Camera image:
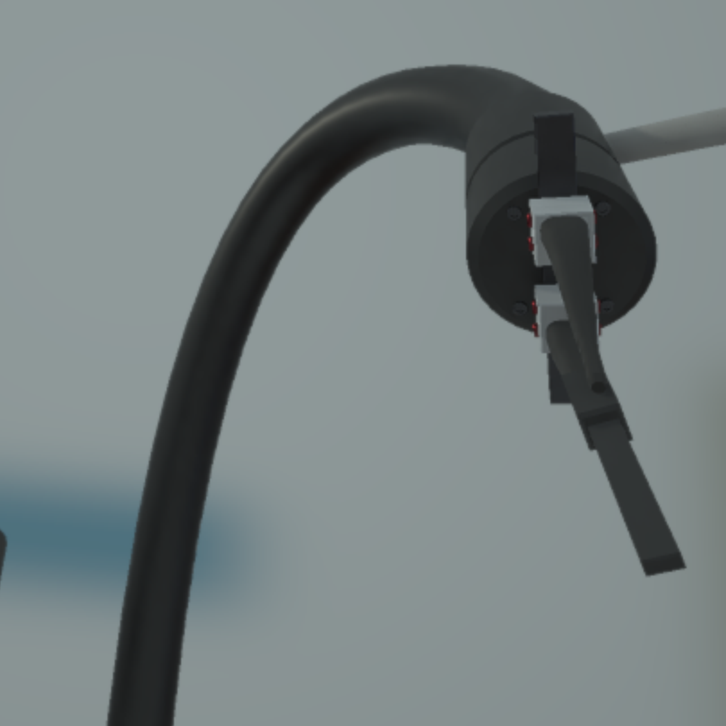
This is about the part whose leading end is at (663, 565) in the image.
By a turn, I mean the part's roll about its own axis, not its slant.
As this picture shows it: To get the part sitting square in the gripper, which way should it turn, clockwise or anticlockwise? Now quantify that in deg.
16° clockwise
